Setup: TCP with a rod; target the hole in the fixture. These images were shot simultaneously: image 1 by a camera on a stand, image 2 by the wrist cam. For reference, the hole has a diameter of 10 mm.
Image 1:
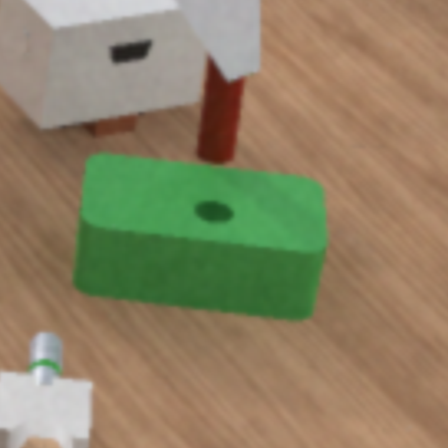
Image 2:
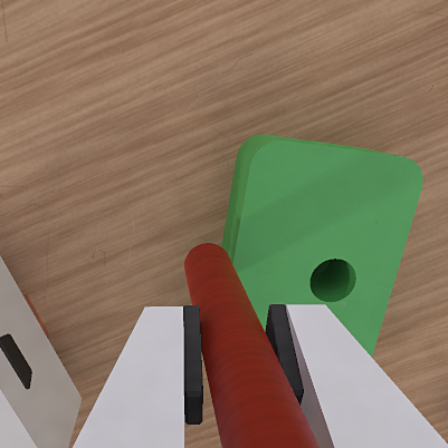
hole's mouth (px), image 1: [213, 211]
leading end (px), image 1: [215, 153]
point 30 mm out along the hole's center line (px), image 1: [232, 106]
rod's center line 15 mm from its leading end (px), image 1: [221, 104]
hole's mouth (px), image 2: [332, 280]
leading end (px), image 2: [207, 265]
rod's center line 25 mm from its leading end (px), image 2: [224, 316]
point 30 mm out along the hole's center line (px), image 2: [392, 343]
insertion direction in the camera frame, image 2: [-0.02, -0.34, 0.94]
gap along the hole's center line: 0.4 mm
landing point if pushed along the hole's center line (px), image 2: [207, 264]
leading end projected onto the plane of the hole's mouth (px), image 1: [215, 155]

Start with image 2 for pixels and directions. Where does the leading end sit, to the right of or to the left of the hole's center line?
left

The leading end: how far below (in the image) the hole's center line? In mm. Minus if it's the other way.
-3.8

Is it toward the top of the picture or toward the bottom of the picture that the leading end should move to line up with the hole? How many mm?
3.8 mm down

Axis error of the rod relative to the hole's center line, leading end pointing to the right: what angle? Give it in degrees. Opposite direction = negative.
-2

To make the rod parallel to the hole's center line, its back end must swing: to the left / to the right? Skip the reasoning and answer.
left

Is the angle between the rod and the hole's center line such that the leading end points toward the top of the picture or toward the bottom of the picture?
up

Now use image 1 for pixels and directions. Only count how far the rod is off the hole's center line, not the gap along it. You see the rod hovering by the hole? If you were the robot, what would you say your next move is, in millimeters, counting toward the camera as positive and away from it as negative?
+27.4 mm

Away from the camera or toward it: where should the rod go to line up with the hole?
Toward it

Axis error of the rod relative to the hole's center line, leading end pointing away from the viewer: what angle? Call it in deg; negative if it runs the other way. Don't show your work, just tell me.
3

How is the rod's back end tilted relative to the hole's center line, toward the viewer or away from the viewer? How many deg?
3 degrees toward
